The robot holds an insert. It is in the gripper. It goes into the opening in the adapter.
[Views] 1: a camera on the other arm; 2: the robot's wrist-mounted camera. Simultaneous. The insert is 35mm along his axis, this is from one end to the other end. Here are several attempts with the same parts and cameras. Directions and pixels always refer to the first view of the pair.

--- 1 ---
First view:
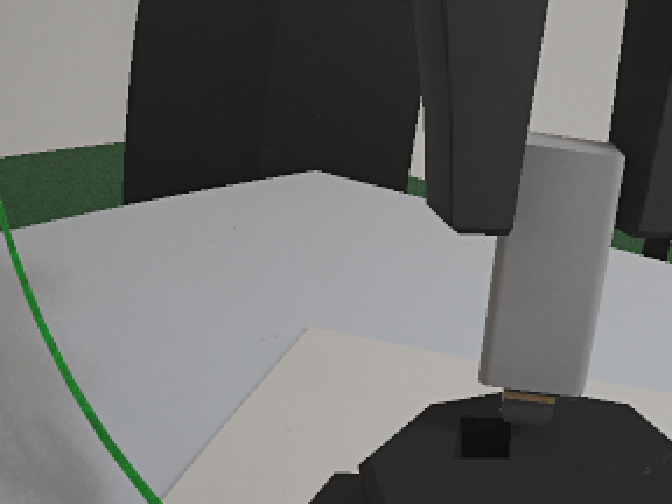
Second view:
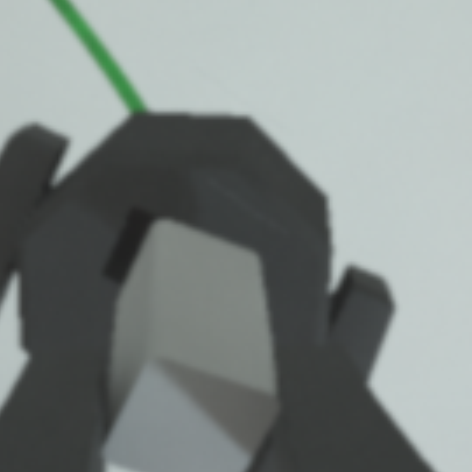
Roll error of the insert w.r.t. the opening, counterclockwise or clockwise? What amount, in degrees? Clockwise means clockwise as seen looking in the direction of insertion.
0°
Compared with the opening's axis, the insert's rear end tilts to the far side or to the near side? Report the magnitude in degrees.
Near side, 2°
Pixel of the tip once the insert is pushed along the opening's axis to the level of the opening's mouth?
(524, 426)
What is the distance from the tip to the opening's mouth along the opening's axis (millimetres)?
2.7 mm

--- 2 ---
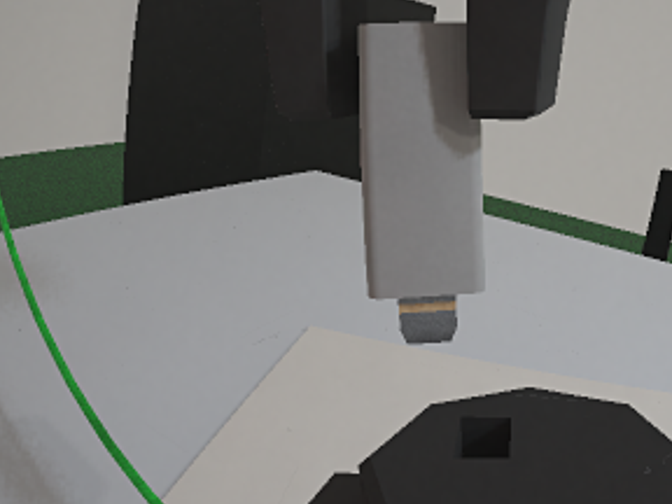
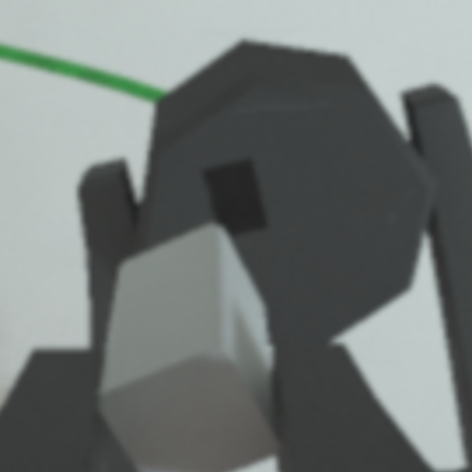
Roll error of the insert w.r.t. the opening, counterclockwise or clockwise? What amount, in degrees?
Counterclockwise, 12°
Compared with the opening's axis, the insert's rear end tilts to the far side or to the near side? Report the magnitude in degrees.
Far side, 2°
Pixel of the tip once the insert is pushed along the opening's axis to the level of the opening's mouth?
(434, 442)
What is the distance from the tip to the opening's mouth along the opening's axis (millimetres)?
15.4 mm

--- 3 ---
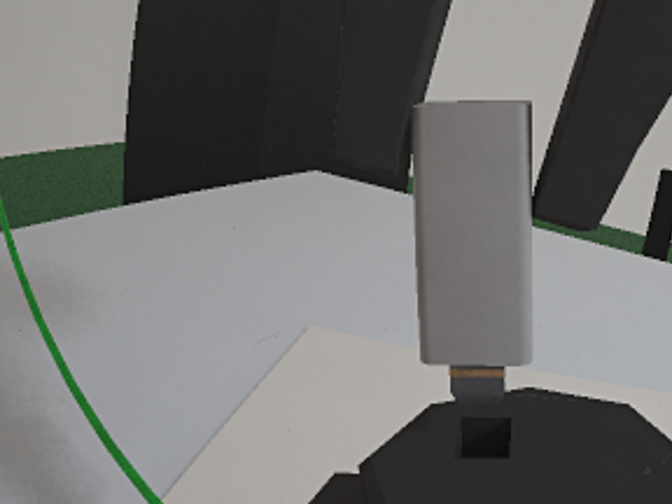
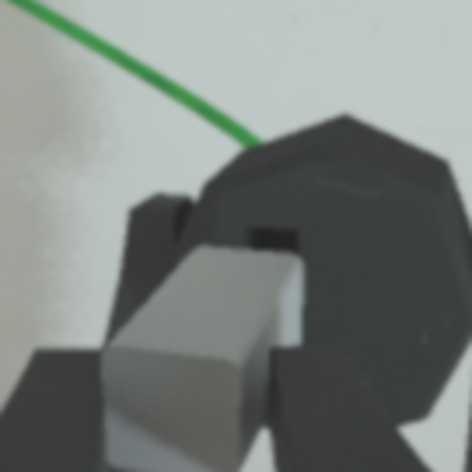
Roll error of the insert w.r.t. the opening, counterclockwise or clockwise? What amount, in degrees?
0°
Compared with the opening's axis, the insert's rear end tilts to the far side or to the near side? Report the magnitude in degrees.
0°
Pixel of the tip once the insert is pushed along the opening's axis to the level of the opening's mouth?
(482, 437)
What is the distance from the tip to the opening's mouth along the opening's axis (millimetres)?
7.0 mm

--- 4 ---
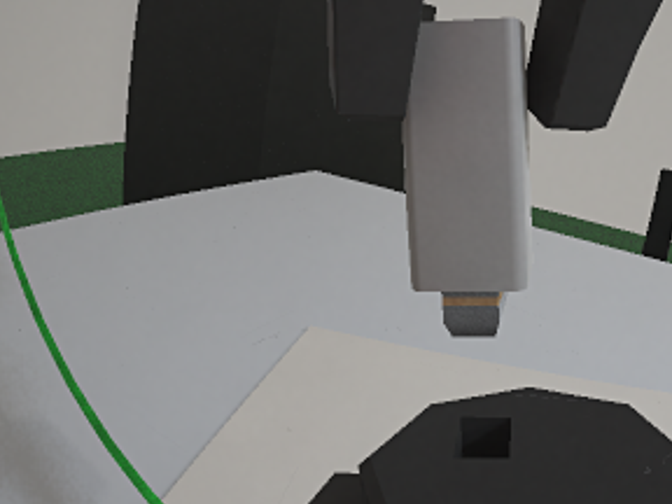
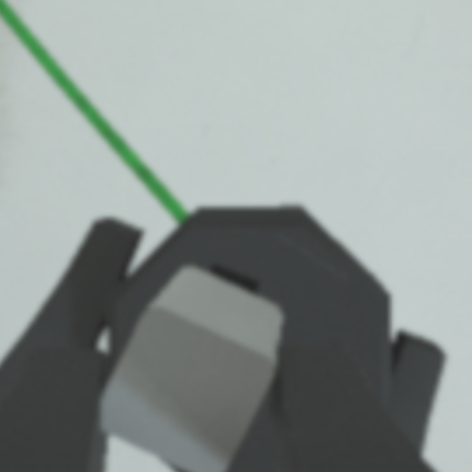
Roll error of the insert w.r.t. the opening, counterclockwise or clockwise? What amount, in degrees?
Clockwise, 3°
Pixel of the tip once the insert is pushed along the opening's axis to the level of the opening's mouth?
(481, 436)
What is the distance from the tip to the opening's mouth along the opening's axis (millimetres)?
15.7 mm

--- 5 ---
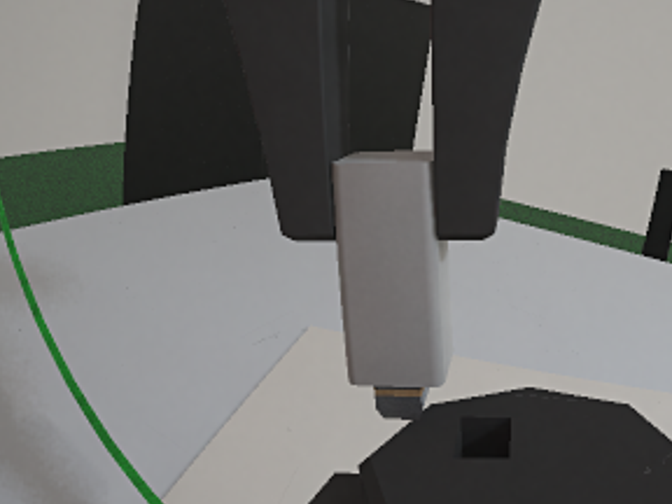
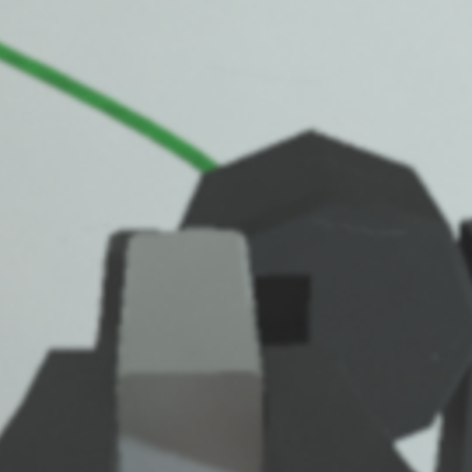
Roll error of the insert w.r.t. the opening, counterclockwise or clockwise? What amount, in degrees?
0°
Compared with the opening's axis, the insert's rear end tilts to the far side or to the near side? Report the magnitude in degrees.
0°
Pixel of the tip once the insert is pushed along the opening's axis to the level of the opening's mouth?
(406, 407)
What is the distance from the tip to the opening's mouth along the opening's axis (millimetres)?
0.1 mm

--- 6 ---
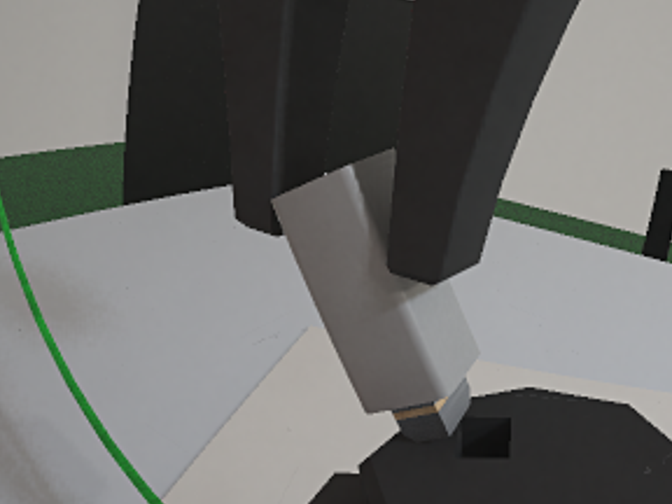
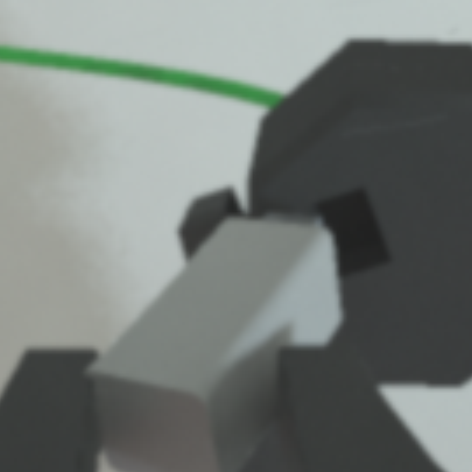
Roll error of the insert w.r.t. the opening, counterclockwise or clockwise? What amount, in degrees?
Clockwise, 14°
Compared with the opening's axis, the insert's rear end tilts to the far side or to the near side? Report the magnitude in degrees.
Far side, 5°
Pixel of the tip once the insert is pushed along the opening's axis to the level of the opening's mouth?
(444, 431)
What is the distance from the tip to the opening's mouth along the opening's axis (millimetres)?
1.2 mm
